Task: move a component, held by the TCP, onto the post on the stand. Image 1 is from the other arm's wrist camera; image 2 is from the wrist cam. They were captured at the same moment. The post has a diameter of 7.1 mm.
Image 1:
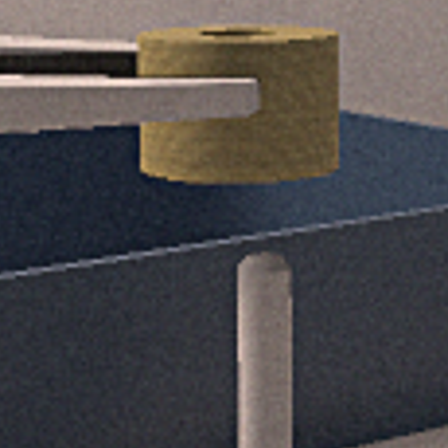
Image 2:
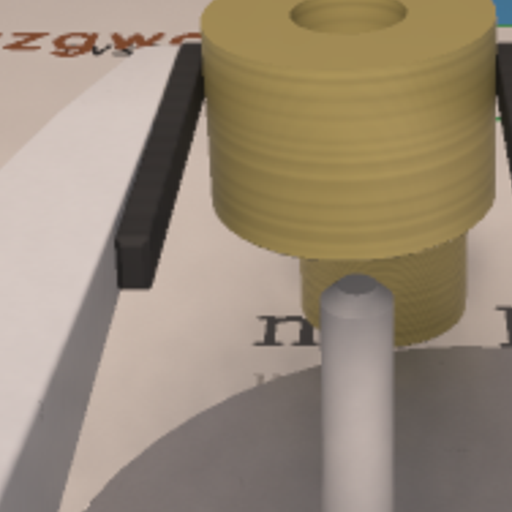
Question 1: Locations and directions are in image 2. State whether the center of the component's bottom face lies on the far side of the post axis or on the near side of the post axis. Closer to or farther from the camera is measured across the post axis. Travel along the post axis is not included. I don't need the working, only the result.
Near side
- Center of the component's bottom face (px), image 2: (354,191)
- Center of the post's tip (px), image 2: (356,284)
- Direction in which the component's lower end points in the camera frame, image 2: [0.02, 0.95, 0.32]
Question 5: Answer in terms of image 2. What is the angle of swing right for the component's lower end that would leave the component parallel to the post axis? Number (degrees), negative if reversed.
-1
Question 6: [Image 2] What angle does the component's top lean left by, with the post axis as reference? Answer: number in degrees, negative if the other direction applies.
1
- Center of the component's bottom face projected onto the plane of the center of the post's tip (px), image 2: (354,300)
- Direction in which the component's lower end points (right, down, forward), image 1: [0.01, 0.97, 0.22]
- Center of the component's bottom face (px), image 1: (240,169)
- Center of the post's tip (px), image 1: (263,255)
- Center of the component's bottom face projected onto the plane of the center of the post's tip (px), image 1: (241,255)
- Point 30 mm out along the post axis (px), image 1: (260,22)
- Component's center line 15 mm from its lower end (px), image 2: (349,37)
